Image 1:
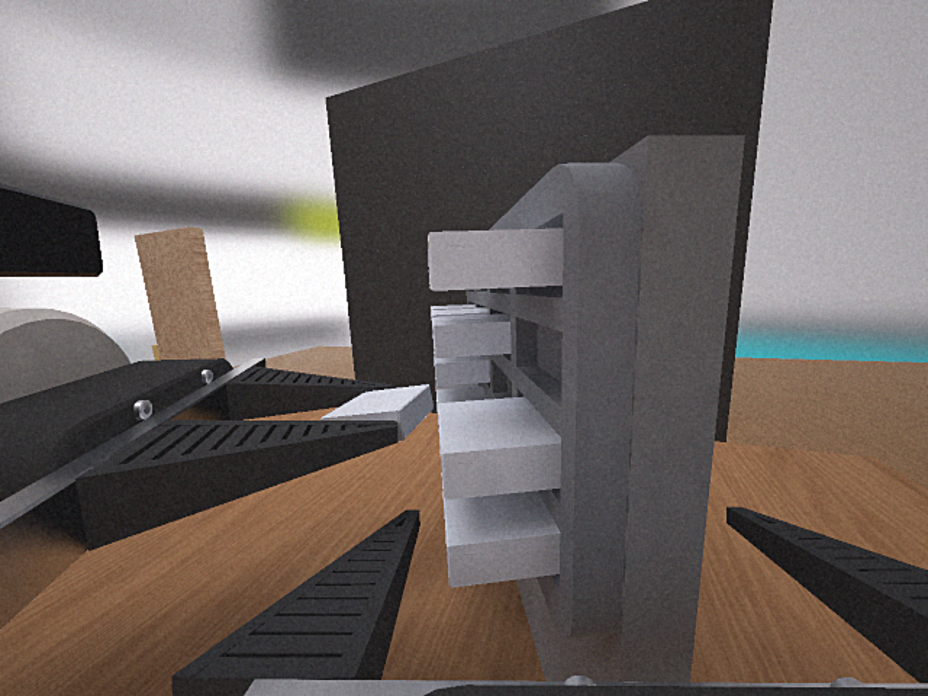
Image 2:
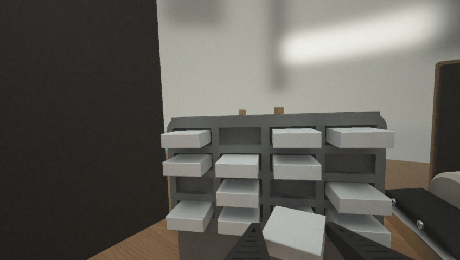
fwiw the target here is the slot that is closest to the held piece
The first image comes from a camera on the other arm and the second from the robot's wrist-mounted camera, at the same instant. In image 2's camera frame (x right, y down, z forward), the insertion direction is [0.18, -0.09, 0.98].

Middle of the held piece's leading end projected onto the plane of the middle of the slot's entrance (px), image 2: (292, 196)
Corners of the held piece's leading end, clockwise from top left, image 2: (276, 205), (325, 216), (325, 229), (277, 218)
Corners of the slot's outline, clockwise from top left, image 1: (491, 359), (511, 381), (512, 425), (492, 393)
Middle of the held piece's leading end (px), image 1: (418, 409)
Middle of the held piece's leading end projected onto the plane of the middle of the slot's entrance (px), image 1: (501, 402)
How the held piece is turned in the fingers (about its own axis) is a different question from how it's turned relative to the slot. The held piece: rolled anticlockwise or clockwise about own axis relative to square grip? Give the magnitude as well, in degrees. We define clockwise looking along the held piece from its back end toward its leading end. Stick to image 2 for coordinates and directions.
5° anticlockwise
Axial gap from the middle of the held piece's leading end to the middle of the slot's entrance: 29.0 mm
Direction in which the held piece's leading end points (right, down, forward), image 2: [0.49, -0.23, 0.84]
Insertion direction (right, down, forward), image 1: [0.99, -0.06, 0.09]
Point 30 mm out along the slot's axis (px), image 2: (299, 209)
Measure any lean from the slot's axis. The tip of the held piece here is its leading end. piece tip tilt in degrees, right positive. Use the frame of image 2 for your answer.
21
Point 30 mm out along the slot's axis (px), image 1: (414, 394)
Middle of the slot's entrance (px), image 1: (500, 388)
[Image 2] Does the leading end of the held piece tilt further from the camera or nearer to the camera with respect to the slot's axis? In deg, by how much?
2° nearer
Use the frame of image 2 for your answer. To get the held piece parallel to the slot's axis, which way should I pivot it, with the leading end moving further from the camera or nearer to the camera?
Further
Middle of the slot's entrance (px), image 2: (292, 189)
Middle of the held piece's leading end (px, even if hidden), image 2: (299, 217)
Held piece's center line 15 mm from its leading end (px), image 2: (294, 234)
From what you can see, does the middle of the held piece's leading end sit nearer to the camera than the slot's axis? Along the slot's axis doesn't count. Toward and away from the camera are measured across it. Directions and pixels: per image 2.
No
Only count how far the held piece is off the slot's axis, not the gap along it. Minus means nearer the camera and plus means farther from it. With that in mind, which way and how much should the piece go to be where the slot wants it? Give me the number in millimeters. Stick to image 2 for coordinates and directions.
-5.1 mm
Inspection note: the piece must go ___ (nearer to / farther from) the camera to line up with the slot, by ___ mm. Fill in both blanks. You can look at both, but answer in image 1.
Nearer to, 1.4 mm
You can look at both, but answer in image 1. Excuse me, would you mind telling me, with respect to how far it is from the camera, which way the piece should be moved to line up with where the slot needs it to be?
Nearer the camera
